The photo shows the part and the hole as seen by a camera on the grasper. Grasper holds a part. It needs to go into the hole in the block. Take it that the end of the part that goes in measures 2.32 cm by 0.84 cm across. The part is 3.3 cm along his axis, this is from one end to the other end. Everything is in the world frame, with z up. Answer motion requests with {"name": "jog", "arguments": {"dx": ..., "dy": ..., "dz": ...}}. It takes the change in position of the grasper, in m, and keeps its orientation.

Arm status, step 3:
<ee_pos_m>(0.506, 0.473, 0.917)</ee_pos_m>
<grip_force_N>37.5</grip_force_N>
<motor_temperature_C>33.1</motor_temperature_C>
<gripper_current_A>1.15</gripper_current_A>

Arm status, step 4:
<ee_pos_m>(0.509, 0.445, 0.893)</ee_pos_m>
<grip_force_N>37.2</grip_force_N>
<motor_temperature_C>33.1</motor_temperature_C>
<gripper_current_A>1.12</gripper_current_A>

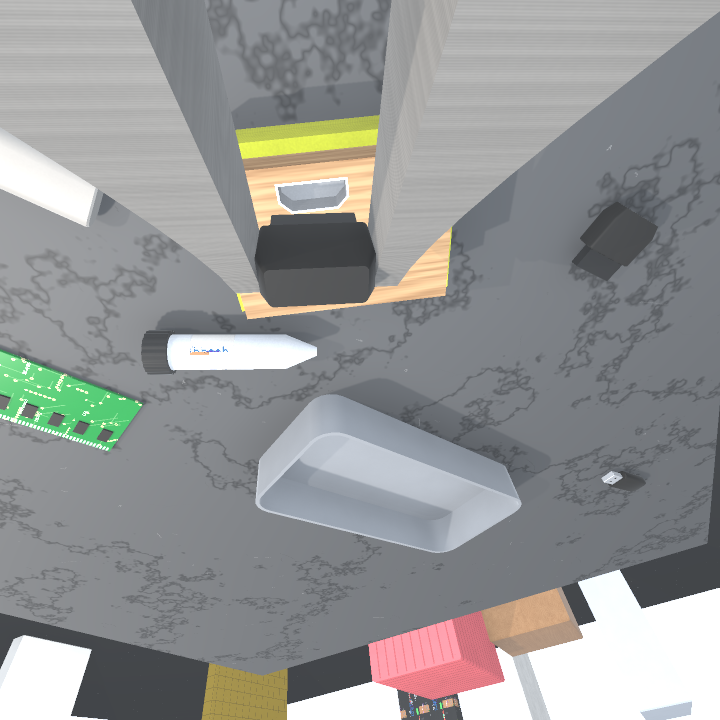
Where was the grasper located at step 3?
(0.506, 0.473, 0.917)
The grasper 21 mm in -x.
{"name": "jog", "arguments": {"dx": -0.021, "dy": 0.000, "dz": 0.000}}
